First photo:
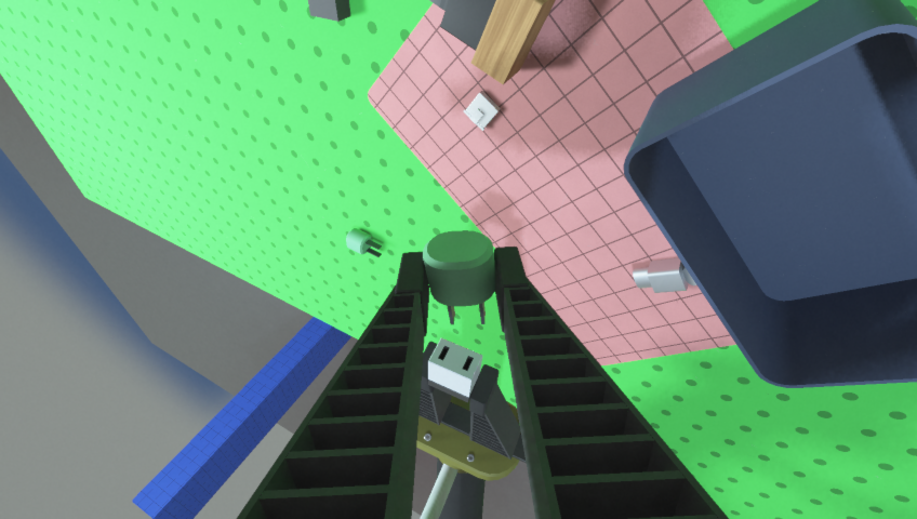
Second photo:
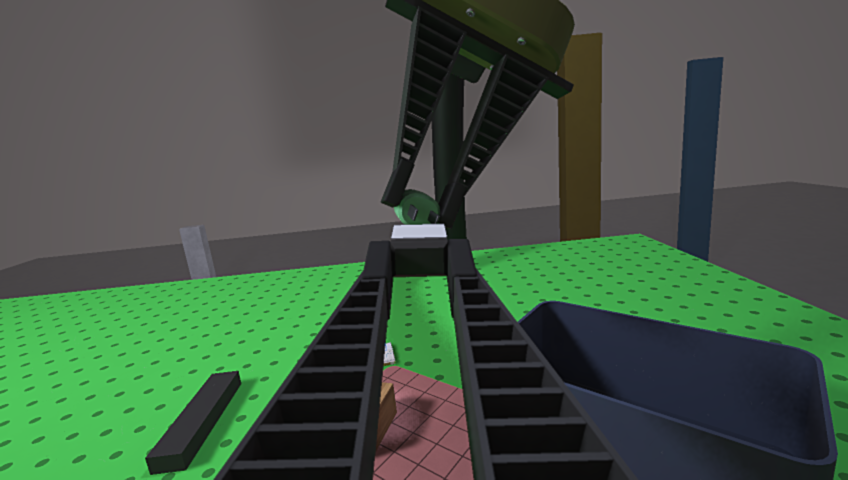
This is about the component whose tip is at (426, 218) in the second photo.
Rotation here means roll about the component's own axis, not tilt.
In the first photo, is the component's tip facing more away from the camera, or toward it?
Away

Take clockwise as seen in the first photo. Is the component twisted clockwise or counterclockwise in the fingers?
Clockwise
